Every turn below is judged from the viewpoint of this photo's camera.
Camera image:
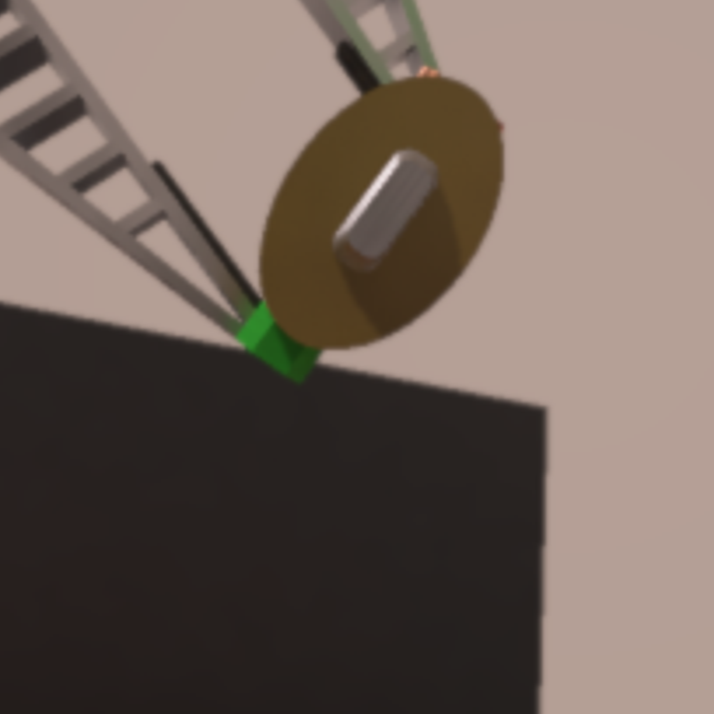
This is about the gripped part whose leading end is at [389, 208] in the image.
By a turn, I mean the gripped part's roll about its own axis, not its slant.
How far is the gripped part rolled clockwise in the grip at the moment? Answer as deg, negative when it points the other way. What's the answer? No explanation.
-19

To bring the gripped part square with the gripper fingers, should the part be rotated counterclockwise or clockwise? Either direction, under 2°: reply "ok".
clockwise
